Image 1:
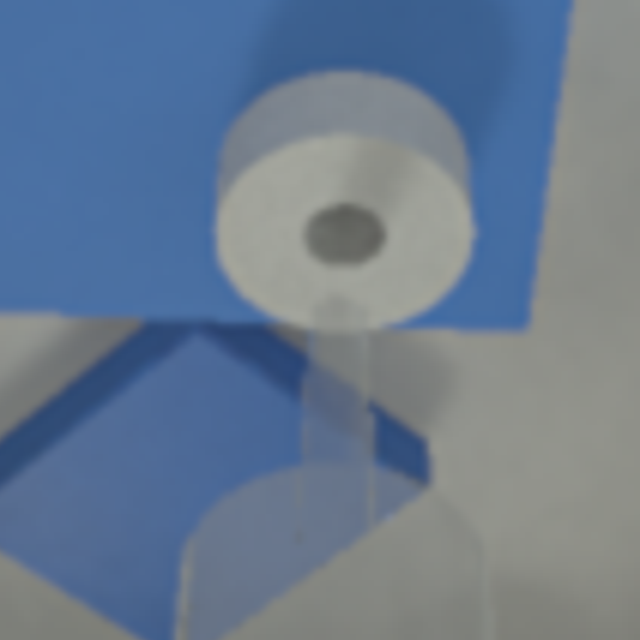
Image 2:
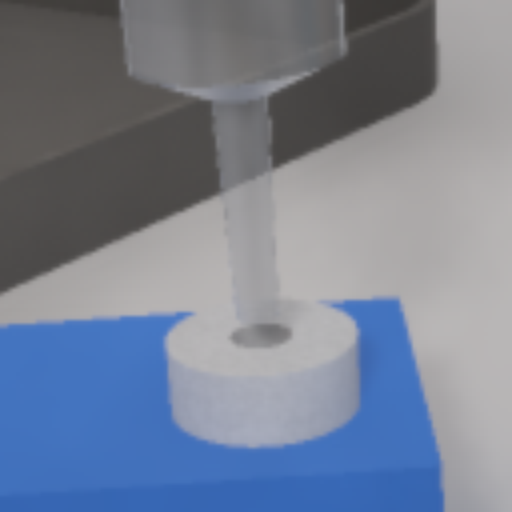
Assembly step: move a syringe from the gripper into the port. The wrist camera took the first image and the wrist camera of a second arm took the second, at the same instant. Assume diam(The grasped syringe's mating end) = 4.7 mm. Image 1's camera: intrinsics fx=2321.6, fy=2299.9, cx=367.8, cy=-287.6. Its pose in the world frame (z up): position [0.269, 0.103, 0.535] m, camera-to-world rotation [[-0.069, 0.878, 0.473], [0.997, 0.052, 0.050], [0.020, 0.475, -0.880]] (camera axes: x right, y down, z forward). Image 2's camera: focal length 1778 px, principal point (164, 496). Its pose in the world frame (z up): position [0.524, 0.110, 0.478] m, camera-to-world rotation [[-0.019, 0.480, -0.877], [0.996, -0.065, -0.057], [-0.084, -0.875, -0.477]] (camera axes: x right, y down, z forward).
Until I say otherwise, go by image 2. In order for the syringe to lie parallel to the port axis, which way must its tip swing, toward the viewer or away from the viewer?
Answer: Away

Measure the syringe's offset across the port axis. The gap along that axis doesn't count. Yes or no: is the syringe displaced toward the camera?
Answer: Yes

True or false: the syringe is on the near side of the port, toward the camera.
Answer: True

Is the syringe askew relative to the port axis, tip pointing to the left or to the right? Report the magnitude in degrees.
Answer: Right, 1 degree
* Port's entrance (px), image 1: (344, 236)
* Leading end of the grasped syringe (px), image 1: (338, 318)
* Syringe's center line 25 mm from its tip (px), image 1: (334, 608)
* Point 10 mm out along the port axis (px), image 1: (346, 340)
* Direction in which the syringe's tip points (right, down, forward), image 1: [0.00, -0.44, 0.90]
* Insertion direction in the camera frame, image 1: [-0.02, -0.48, 0.88]
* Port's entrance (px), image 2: (261, 335)
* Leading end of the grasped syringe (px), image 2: (257, 317)
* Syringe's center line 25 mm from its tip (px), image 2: (233, 30)
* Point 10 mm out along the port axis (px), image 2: (254, 231)
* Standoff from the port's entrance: 3.6 mm
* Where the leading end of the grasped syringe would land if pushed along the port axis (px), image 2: (260, 354)
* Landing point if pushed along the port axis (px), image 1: (337, 281)
